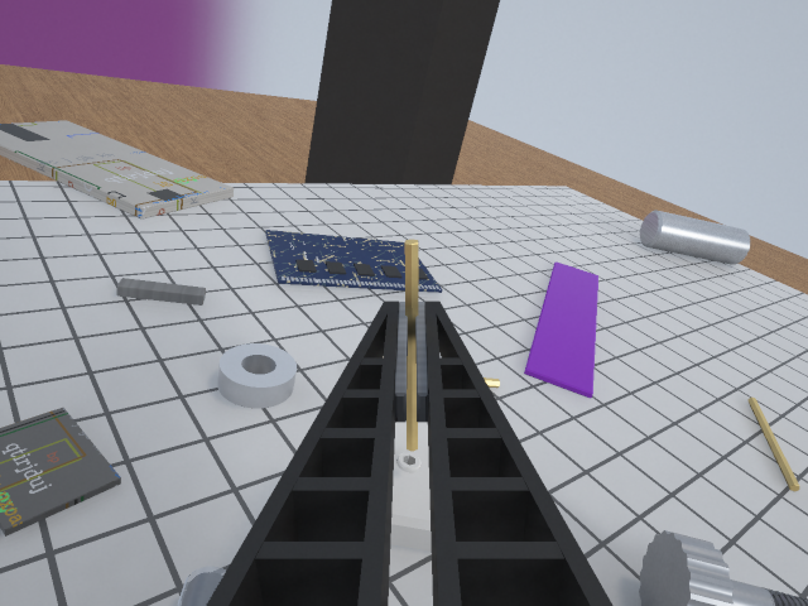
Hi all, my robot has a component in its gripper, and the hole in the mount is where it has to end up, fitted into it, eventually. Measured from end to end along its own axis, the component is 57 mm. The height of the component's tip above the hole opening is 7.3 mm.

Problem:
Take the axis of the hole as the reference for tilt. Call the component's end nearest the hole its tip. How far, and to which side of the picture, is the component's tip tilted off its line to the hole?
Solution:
13° to the right
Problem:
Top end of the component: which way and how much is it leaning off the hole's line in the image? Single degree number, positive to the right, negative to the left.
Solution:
-13°
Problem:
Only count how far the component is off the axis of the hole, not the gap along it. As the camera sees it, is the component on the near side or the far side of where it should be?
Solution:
the near side
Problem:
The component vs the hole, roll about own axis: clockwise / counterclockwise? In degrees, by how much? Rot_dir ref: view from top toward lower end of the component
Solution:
Unclear from this view: probably between 28 deg clockwise and 7 deg counterclockwise. I'd look again from closer, or from another side.
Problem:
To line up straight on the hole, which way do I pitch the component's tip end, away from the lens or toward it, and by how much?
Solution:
Toward the lens, 3°
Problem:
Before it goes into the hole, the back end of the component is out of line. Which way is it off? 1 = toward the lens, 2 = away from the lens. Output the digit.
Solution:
1
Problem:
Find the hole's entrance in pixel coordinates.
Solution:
(409, 460)
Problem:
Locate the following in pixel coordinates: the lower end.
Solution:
(412, 447)
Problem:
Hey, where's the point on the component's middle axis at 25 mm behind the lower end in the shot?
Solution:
(412, 367)
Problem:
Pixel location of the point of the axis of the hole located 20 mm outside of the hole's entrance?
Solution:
(426, 401)
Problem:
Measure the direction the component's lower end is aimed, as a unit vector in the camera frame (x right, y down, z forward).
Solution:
[0.00, 0.90, 0.44]
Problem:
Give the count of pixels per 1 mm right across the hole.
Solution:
3.7
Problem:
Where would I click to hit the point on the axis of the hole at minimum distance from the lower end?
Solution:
(415, 439)
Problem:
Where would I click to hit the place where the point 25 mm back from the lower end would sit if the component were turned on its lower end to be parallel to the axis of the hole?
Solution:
(435, 369)
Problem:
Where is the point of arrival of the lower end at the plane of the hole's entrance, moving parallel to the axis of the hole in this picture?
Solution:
(406, 468)
